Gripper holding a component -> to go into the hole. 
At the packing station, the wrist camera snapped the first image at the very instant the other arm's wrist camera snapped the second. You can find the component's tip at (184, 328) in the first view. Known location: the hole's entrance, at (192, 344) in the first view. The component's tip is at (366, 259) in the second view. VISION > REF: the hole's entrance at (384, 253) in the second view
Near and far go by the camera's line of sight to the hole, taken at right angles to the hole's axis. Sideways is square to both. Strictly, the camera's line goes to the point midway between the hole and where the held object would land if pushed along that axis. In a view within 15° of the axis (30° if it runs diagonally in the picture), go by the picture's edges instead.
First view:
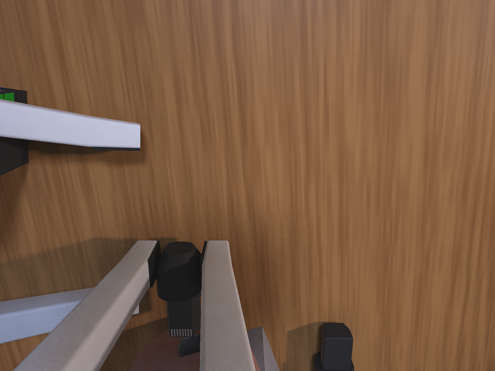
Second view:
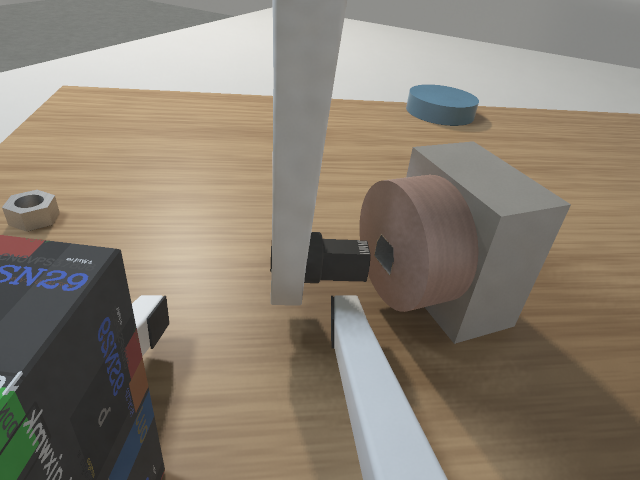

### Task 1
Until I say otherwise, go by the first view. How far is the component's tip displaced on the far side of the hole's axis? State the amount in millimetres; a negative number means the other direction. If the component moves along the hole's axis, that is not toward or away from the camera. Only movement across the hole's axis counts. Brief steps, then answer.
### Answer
The first view: leading end at (184, 328), hole at (192, 344)
The second view: leading end at (366, 259), hole at (384, 253)
Let g be the gap along the axis, d the offset away from the first view's camera, and s the offset to the right in the first view
s ≈ -0.5 mm
In the first view it looks 7.3 mm out along the axis: 0.84 g + 0.55 d = 7.3
In the second view it looks 1.0 mm across the axis (down is positive): 0.95 d - 0.33 s = 1.0
Solving: g = 8.1 mm, d = 0.9 mm
Answer: 0.9
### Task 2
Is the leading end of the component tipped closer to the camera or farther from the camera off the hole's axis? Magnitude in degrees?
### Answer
Farther, 8°
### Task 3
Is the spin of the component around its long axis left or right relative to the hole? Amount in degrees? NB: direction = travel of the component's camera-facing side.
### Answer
Left, 1°
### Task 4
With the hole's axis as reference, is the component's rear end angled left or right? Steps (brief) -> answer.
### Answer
Leading end at (184, 328)
30 mm back along its center line: (180, 263)
If it were straight, that would be at (155, 266)
The difference has a component of 23.5 px right
At about 2.65 px/mm, that's 23.5 / 2.65 = 8.9 mm
Its rear end leans asin(8.9 / 30) = 17° that way, so its leading end points left
Answer: Right
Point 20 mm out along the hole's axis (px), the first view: (174, 305)
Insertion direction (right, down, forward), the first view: [0.32, 0.90, 0.29]
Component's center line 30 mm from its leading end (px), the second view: (288, 256)
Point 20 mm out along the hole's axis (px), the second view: (338, 262)
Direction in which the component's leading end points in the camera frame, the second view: [0.99, 0.04, 0.11]
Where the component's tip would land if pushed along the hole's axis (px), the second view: (385, 256)
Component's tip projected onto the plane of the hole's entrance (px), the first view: (191, 343)
